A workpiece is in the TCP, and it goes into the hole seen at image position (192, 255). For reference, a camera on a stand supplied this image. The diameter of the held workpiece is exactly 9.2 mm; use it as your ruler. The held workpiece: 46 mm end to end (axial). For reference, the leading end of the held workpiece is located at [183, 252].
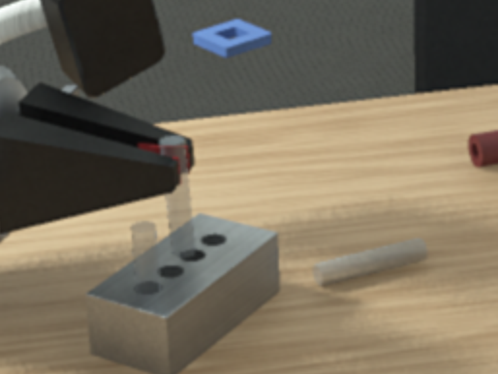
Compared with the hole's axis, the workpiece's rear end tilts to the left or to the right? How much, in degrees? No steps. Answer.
left, 2 degrees
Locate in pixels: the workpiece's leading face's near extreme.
[184, 257]
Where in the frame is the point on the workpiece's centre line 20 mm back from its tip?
[178, 205]
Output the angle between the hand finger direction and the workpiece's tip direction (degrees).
90 degrees
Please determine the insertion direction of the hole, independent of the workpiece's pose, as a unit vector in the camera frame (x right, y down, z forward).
[0.10, 0.91, 0.41]
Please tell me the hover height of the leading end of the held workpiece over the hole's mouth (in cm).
0.4 cm
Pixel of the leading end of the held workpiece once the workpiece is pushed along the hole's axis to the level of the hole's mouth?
[184, 262]
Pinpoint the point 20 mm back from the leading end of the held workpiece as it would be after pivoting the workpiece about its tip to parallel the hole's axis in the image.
[180, 205]
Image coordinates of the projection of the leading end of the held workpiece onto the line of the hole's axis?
[191, 246]
